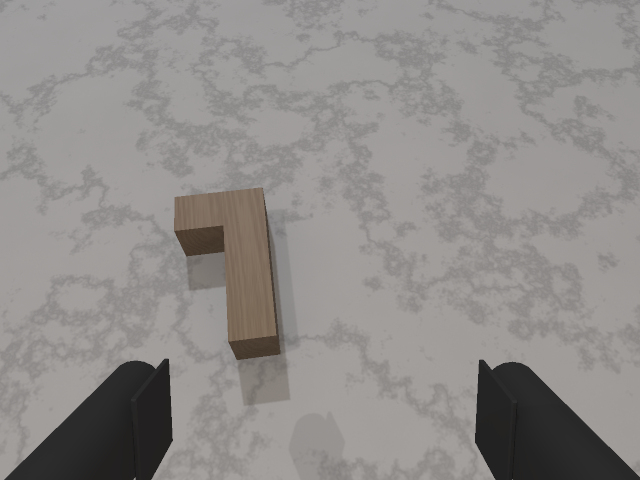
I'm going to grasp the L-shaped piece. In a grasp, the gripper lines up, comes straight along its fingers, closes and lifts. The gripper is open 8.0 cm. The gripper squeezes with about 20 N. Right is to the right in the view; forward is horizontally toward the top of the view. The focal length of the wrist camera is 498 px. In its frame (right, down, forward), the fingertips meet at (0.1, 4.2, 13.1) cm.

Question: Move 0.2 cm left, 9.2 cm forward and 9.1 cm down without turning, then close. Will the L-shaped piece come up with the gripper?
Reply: No.

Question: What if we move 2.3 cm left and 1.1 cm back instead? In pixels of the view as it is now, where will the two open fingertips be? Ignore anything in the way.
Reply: (74, 443) and (393, 445)

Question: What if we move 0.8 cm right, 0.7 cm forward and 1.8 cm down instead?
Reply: (216, 389) and (483, 390)

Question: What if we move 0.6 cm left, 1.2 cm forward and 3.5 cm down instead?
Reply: (186, 390) and (425, 391)

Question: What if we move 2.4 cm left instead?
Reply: (78, 400) and (383, 402)

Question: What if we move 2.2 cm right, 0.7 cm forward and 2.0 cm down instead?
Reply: (264, 393) and (529, 394)

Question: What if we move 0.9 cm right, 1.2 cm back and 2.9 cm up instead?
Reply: (171, 423) and (571, 424)
